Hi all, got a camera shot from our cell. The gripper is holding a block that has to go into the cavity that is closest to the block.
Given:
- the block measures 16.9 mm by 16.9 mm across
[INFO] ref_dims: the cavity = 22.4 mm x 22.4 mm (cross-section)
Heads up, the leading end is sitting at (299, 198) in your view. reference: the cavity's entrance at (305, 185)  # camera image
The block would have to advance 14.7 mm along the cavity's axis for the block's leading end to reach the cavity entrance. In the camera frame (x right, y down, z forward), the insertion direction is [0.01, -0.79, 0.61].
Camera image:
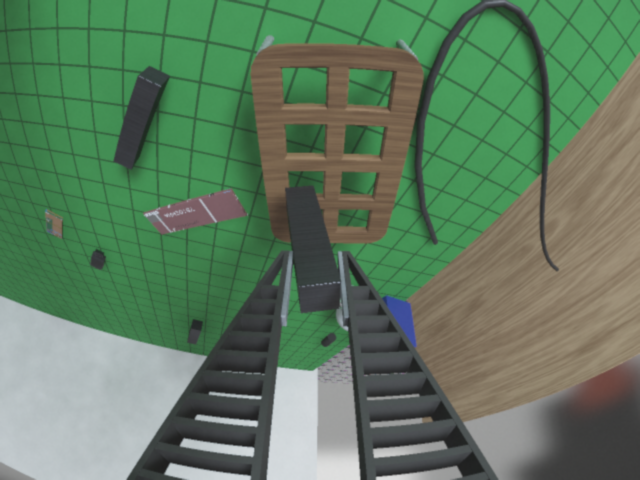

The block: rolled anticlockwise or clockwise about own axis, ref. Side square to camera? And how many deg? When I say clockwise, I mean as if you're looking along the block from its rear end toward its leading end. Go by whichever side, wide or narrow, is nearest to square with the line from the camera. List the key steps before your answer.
Across its leading end, its midline runs from (285, 199) to (313, 197)
Square to the camera, that would run from (286, 201) to (313, 195)
So it's rolled about 8° clockwise
Answer: 8 deg clockwise
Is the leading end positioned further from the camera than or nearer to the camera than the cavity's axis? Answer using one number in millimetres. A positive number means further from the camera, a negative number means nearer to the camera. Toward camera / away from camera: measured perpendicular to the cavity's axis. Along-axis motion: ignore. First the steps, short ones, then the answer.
Leading end at (299, 198), cavity at (305, 185)
Gap along the axis ≈ 14.7 mm
Pushed straight in, it lands at (300, 182)
Its miss has a component of 2.9 px nearer to the camera
Scale that way ≈ 1.17 px/mm
Offset = 2.9 / 1.17 = 2.5 mm
Answer: -2.5
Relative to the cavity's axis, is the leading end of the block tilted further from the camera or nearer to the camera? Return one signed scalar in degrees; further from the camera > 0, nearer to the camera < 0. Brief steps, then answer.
Leading end at (299, 198)
50 mm back along its center line: (310, 252)
If it were straight, that would be at (295, 268)
The difference has a component of 13.5 px nearer to the camera
At about 1.17 px/mm, that's 13.5 / 1.17 = 11.5 mm
Its rear end leans asin(11.5 / 50) = 13° that way, so its leading end points further from the camera
Answer: 13
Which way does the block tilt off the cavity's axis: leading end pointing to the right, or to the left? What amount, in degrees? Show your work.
Leading end at (299, 198)
50 mm back along its center line: (310, 252)
If it were straight, that would be at (295, 268)
The difference has a component of 14.0 px to the right
At about 2.05 px/mm, that's 14.0 / 2.05 = 6.8 mm
Its rear end leans asin(6.8 / 50) = 8° that way, so its leading end points to the left
Answer: 8 deg left
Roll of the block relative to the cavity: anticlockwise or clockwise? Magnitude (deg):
0 deg
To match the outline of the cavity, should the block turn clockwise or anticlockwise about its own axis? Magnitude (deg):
0 deg
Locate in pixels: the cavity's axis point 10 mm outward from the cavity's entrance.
(305, 196)
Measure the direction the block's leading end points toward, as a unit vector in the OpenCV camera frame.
[-0.15, -0.63, 0.76]
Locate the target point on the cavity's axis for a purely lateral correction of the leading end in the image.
(305, 201)
